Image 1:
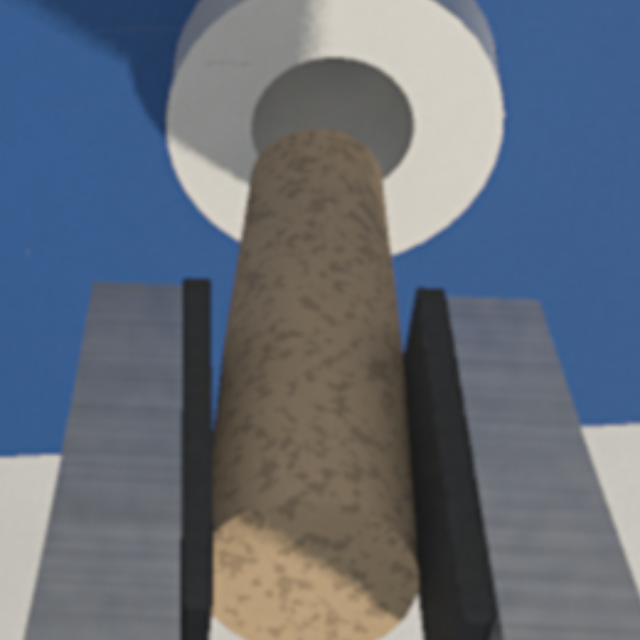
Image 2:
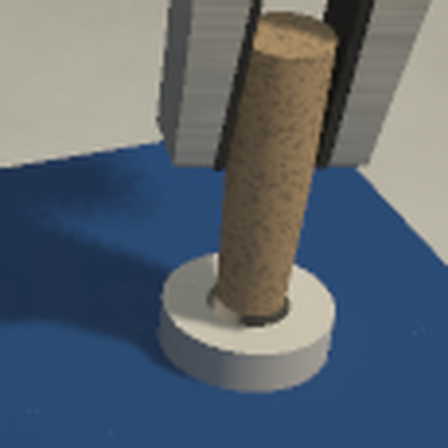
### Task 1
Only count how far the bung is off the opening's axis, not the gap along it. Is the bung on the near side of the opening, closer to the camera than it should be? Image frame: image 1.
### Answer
No

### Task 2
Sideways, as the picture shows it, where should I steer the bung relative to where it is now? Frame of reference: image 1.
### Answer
Further right

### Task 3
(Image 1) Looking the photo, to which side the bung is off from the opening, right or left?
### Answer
Left

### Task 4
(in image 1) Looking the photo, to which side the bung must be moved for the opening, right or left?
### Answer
Right
